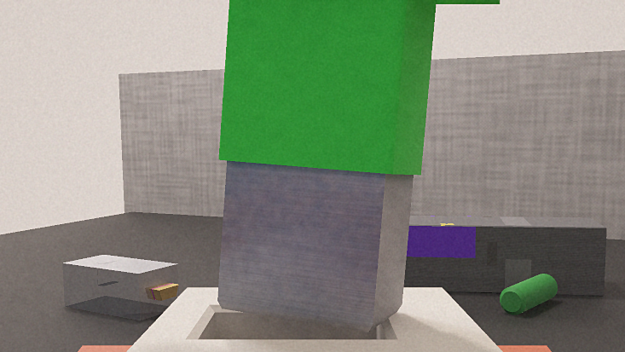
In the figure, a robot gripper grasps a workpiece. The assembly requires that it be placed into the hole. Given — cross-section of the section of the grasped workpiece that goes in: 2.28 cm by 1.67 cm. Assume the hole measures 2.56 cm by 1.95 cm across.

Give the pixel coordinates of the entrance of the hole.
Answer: (293,320)
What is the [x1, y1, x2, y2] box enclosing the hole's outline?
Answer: [194, 306, 389, 337]
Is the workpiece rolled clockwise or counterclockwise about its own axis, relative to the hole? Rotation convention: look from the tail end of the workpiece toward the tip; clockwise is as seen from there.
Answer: clockwise
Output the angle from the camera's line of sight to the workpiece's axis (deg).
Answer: 78.1°
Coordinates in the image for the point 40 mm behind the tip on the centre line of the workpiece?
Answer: (334,34)
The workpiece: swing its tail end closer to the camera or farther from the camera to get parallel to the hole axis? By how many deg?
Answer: closer, 0.4°
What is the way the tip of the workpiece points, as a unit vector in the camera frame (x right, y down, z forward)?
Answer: [-0.08, 0.99, 0.08]
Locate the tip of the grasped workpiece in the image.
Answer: (312,310)
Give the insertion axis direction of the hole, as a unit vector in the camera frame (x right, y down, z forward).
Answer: [0.00, 1.00, 0.09]
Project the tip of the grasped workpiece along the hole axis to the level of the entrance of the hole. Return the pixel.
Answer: (312,317)
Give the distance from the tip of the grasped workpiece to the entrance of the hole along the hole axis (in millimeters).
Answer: 1 mm
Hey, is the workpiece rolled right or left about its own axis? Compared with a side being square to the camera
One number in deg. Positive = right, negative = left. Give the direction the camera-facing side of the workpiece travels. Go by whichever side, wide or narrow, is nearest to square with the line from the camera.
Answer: -19.4
